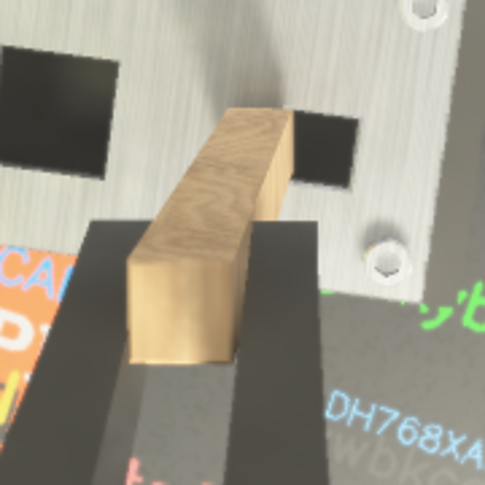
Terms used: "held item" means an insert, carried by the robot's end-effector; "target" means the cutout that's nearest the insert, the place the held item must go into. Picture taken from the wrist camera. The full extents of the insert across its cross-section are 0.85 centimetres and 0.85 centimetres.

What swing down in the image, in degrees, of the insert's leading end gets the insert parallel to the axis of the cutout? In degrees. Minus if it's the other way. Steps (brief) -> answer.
Leading end at [260, 139]
50 mm back along its center line: [221, 222]
If it were straight, that would be at [235, 224]
The difference has a component of 1.2 px up in the image
At about 9.71 px/mm, that's 1.2 / 9.71 = 0.1 mm
Its rear end leans asin(0.1 / 50) = 0° that way
Answer: 0
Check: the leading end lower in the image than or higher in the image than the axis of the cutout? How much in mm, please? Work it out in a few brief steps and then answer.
Leading end at [260, 139], cutout at [318, 149]
Gap along the axis ≈ 2.4 mm
Pushed straight in, it lands at [261, 136]
Its miss has a component of 12.9 px up in the image
Scale that way ≈ 7.31 px/mm
Offset = 12.9 / 7.31 = 1.8 mm
Answer: 1.8 mm higher
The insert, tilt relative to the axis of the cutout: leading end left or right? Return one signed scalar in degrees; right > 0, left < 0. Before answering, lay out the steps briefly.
Leading end at [260, 139]
50 mm back along its center line: [221, 222]
If it were straight, that would be at [235, 224]
The difference has a component of 14.1 px left
At about 9.85 px/mm, that's 14.1 / 9.85 = 1.4 mm
Its rear end leans asin(1.4 / 50) = 2° that way, so its leading end points right
Answer: 2
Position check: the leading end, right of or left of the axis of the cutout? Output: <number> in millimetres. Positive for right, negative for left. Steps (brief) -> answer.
Leading end at [260, 139], cutout at [318, 149]
Gap along the axis ≈ 2.4 mm
Pushed straight in, it lands at [261, 136]
Its miss has a component of 57.0 px left
Scale that way ≈ 7.39 px/mm
Offset = 57.0 / 7.39 = 7.7 mm
Answer: -7.7
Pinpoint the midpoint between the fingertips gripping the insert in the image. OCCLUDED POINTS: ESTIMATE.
[206, 257]
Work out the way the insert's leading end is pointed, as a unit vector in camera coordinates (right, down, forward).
[0.05, -0.08, 1.00]
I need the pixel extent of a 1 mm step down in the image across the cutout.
7.3
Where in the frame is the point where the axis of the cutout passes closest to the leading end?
[318, 152]
